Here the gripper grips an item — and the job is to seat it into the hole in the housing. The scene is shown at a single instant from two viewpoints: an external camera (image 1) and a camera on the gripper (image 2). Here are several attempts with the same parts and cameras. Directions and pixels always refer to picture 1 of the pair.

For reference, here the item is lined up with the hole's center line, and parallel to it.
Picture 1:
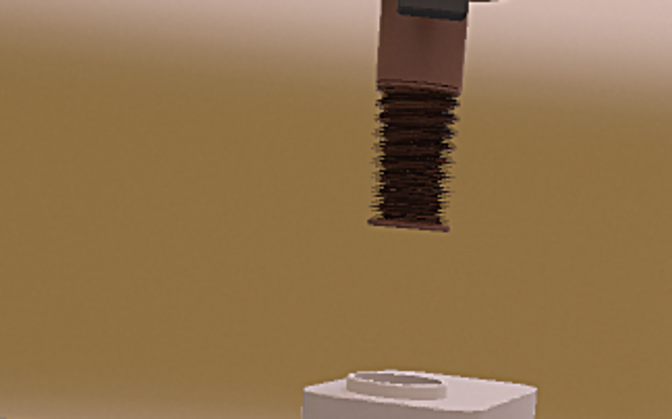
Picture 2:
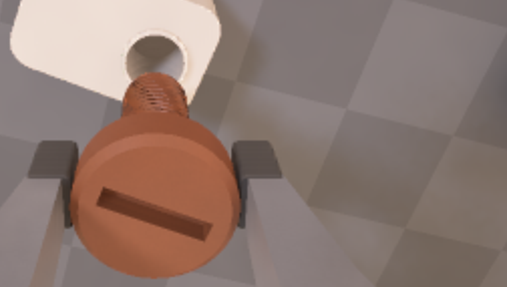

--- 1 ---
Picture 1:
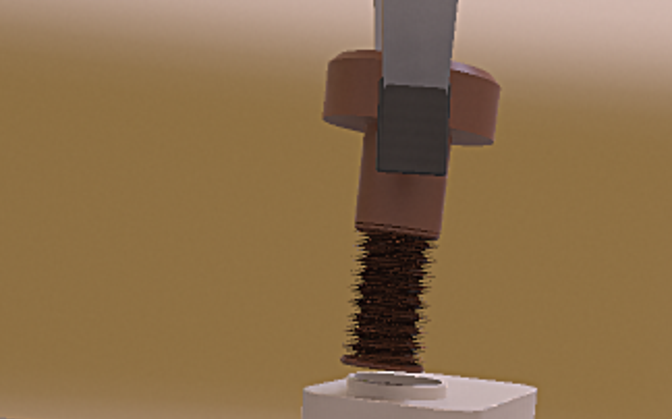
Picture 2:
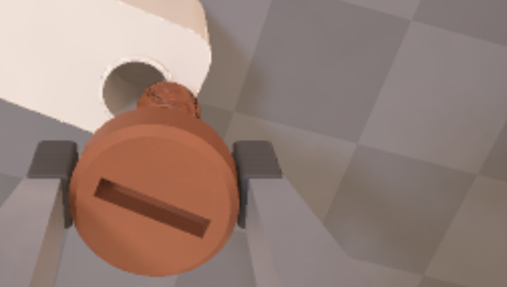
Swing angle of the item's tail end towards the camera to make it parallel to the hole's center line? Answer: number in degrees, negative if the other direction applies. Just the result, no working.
3
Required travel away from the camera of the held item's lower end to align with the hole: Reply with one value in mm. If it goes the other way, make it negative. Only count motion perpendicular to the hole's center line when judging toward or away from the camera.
10.2
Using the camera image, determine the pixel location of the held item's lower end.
(382, 368)
